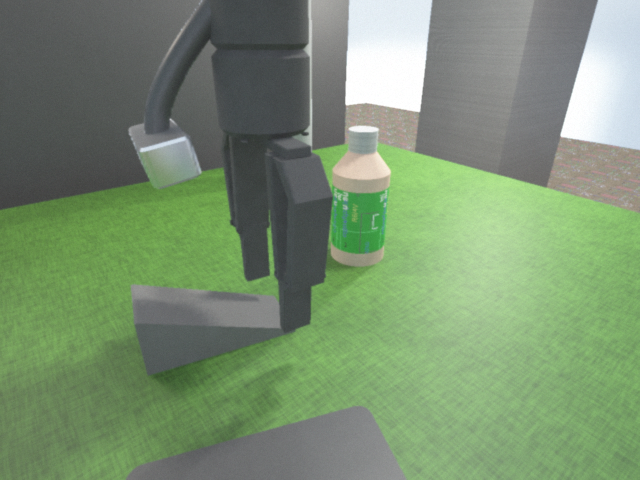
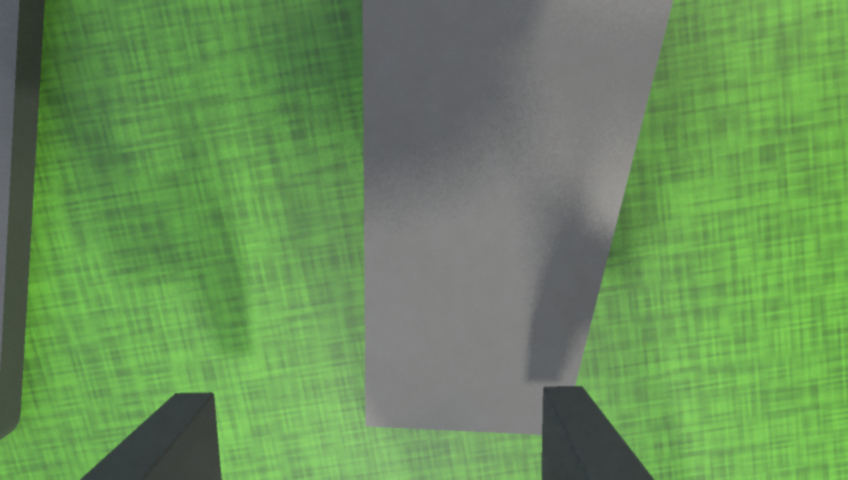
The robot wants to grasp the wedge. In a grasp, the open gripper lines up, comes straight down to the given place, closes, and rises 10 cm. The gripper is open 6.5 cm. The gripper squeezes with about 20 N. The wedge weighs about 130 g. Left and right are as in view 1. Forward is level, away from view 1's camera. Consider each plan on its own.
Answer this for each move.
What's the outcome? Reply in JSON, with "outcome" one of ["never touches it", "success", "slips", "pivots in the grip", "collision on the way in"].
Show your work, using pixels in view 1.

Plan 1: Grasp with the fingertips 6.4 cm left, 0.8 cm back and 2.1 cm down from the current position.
Open fingertips: [183, 304] and [204, 352]
Their height above the table: 1.2 cm
Way in: clear.
The fingers overlap it by 2.5 cm from their tips.
Width at the pads: 5.1 cm
Once gripped, the pads press on it head-on.
Weight: about 130 g
Center of mass: [195, 322], 0.3 cm horizontally from the middle of where it's gripped
The pads can hold that.
Answer: {"outcome": "success"}

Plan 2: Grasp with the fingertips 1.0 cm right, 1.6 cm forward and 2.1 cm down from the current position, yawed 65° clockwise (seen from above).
Open fingertips: [263, 328] and [313, 289]
Their height above the table: 1.3 cm
Way in: a finger hits the wedge at [246, 323].
Answer: {"outcome": "collision on the way in"}

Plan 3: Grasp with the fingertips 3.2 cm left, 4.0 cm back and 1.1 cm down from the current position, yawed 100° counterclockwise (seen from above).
Open fingertips: [179, 366] and [264, 326]
Their height above the table: 2.2 cm
Way in: clear.
Between the pads: nothing. They close 0.5 cm to the side of it.
Answer: {"outcome": "never touches it"}
